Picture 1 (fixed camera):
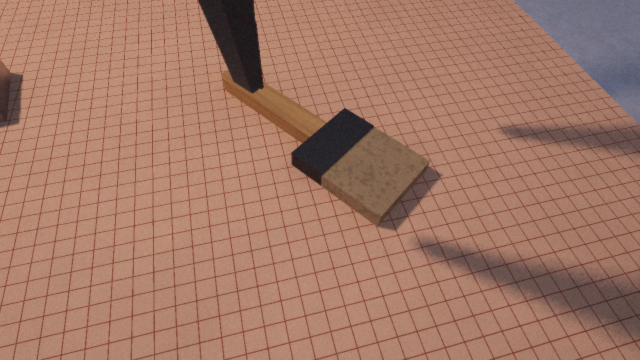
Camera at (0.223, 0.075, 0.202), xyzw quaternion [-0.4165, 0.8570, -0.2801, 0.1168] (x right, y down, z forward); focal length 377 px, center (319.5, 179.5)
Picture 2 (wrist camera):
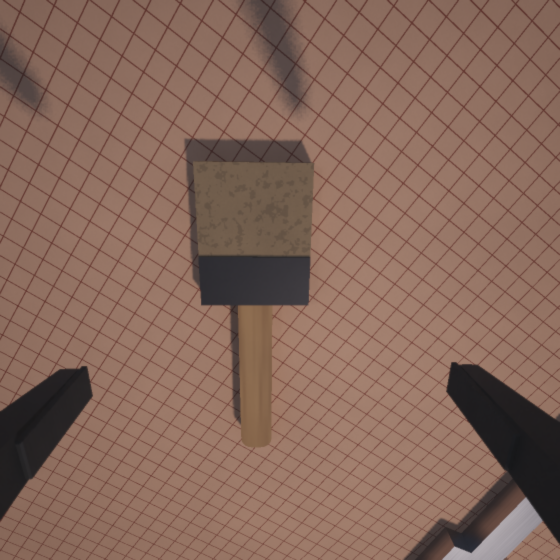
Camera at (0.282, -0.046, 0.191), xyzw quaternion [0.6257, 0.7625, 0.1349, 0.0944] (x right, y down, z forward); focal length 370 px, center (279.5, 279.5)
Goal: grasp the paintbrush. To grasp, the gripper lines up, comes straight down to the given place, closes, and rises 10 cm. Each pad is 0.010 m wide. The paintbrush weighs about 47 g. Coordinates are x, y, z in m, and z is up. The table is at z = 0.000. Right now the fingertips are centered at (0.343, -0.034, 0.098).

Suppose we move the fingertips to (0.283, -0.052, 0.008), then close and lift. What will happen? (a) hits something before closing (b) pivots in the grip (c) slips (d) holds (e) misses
c

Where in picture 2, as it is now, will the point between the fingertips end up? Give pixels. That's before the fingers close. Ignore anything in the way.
(257, 153)

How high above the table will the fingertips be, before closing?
0.008 m
